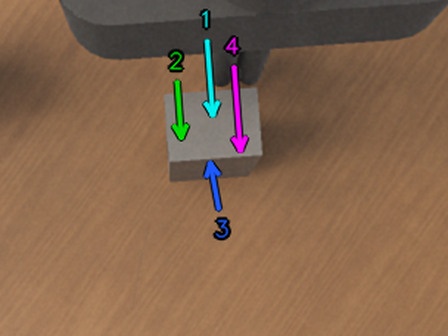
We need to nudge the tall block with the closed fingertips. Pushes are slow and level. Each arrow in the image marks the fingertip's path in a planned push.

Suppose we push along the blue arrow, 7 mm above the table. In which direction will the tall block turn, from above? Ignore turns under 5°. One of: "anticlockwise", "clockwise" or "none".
none
